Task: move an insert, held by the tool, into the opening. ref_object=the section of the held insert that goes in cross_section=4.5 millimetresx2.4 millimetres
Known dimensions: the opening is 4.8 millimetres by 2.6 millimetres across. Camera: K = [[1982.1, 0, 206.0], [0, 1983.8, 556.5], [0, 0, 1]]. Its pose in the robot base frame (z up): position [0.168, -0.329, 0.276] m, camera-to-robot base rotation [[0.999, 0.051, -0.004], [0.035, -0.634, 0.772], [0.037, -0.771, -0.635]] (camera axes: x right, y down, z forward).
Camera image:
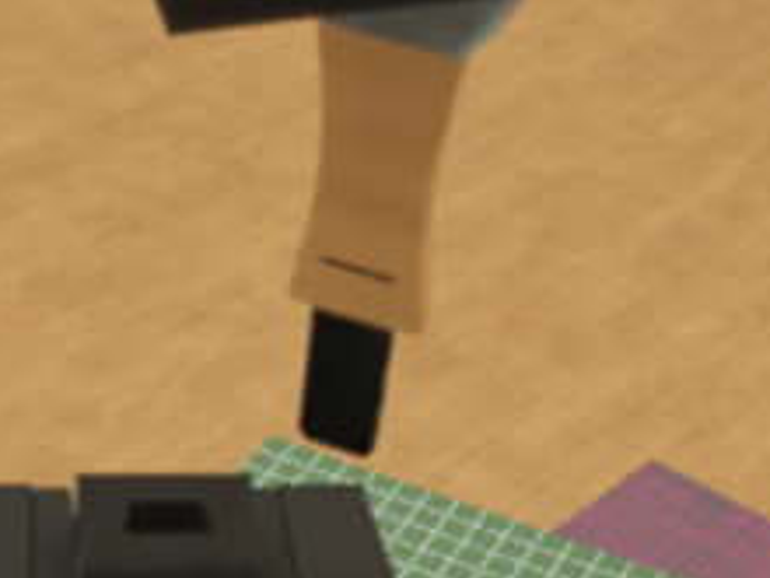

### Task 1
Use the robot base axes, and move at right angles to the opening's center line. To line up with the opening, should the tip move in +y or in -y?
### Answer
-y
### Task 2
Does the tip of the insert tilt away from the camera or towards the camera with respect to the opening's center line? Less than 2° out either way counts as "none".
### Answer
none
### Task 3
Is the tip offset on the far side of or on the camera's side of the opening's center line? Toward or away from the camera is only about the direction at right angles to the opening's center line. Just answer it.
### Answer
Far side
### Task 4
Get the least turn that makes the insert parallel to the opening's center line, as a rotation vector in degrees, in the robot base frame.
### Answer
[0, 0, 0]
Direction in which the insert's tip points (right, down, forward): [-0.06, 0.72, 0.69]
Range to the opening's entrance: 10.7 cm
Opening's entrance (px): (167, 515)
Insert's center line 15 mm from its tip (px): (372, 210)
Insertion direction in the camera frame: [-0.06, 0.72, 0.69]
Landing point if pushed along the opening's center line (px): (336, 467)
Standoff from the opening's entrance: 2.0 mm
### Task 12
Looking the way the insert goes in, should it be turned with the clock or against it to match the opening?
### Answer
Against it
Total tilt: 0°
